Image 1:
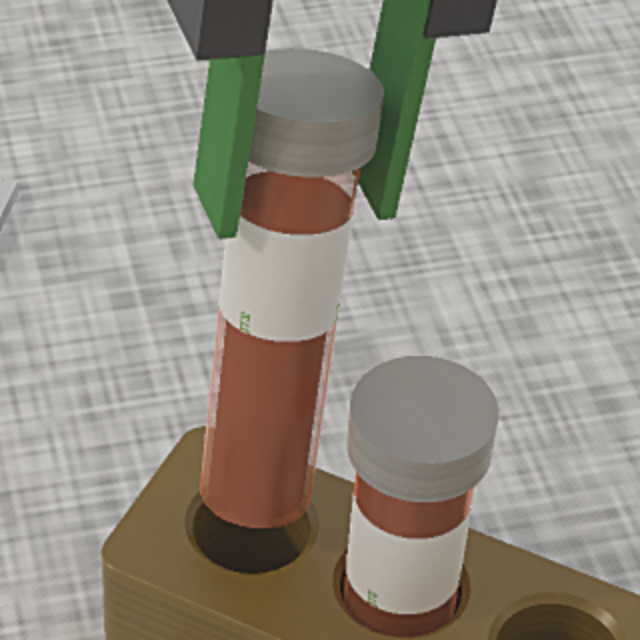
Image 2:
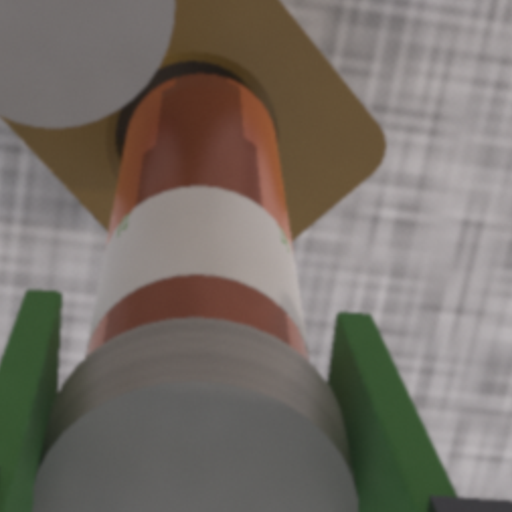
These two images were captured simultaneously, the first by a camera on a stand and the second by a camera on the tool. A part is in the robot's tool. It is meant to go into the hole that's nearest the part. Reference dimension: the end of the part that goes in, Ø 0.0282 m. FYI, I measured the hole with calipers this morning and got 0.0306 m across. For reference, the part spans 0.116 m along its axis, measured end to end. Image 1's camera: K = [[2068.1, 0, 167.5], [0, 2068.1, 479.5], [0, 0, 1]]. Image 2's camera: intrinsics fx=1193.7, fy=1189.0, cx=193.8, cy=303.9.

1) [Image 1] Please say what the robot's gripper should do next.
Swing the part's tail end 4 deg left and 10 deg toward the camera, pivoting on its leading end. Shift the part 1.3 mm away from the camera. Then push it straight in.
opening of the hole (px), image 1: (251,522)
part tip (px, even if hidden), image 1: (255,495)
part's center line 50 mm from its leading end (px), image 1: (275,332)
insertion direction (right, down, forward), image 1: [0.00, 0.66, 0.75]
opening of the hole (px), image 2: (192,139)
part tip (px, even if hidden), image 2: (201,144)
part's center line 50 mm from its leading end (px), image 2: (199,255)
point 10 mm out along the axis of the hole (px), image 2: (199,149)
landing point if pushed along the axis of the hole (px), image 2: (193,132)
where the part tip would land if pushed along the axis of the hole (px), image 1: (253,526)
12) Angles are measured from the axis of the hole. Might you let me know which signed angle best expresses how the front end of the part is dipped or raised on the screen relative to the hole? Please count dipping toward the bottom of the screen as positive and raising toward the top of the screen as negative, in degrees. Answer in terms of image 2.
-8°
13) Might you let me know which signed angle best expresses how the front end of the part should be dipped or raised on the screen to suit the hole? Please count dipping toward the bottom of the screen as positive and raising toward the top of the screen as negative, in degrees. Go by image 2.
+8°
